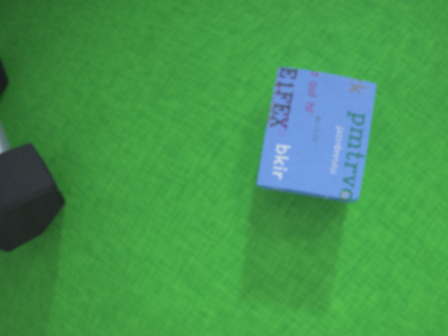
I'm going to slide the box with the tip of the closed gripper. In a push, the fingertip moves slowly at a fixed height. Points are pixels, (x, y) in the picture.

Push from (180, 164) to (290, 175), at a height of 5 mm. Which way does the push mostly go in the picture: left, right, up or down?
right

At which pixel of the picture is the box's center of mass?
(316, 136)

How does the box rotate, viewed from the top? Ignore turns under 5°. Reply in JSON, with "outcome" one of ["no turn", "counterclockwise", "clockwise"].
{"outcome": "counterclockwise"}
